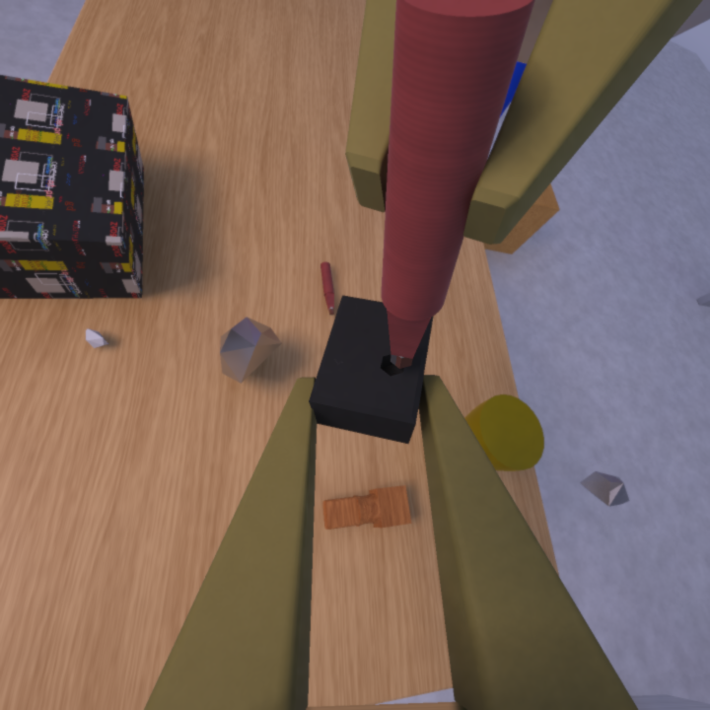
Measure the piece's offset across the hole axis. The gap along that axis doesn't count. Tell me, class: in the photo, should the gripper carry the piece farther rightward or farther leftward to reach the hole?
It should carry it farther leftward.

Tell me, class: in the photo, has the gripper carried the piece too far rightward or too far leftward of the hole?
It has carried it too far rightward.

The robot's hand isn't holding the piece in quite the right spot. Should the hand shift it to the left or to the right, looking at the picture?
It should shift it to the left.
